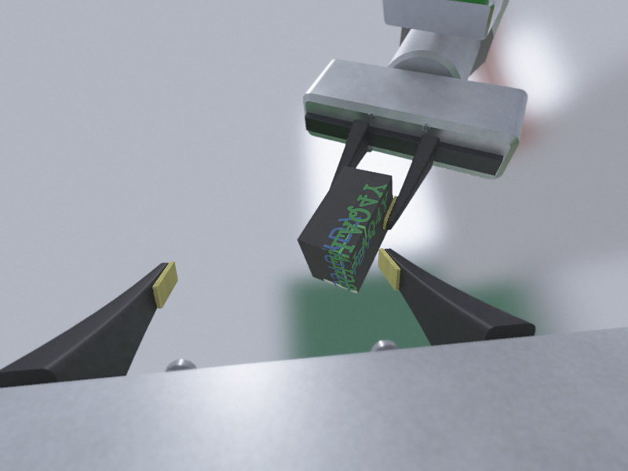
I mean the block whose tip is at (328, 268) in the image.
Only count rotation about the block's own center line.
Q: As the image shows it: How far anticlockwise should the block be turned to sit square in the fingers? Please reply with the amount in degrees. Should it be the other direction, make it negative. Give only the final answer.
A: -8

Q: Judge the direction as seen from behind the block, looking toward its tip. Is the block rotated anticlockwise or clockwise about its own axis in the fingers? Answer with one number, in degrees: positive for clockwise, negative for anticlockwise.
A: +8

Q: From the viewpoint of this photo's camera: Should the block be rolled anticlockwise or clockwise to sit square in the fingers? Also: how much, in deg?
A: clockwise, 8 deg
